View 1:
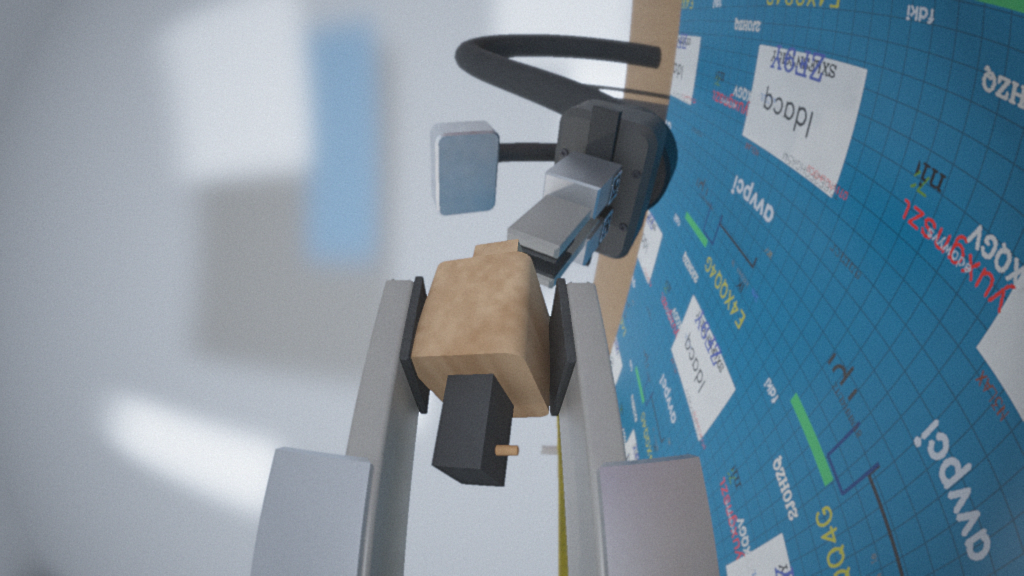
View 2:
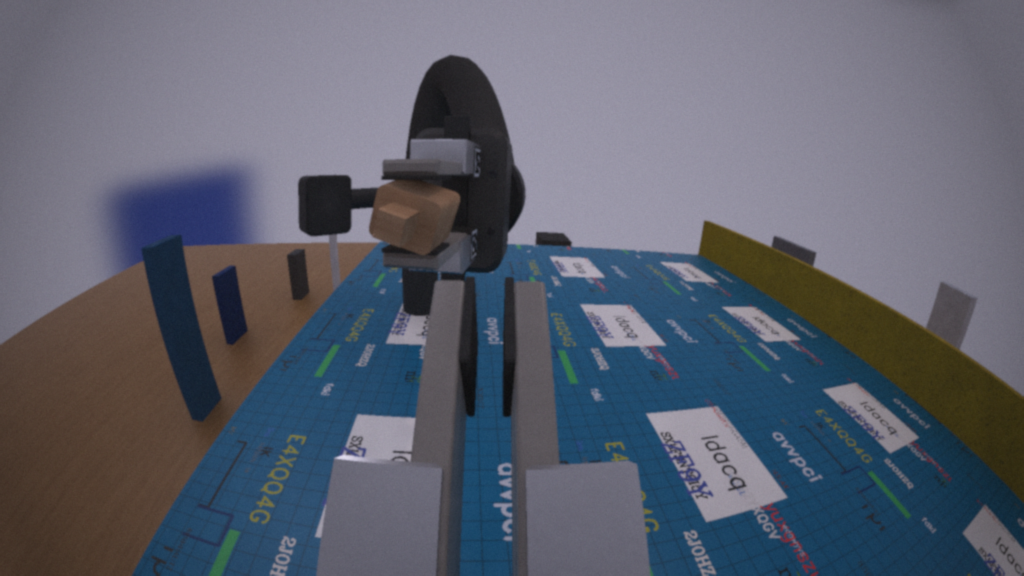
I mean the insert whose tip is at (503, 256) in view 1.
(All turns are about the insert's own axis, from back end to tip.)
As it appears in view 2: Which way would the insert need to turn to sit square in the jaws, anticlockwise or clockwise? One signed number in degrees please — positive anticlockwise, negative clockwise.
17
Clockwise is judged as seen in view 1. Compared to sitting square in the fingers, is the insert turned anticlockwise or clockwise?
Anticlockwise
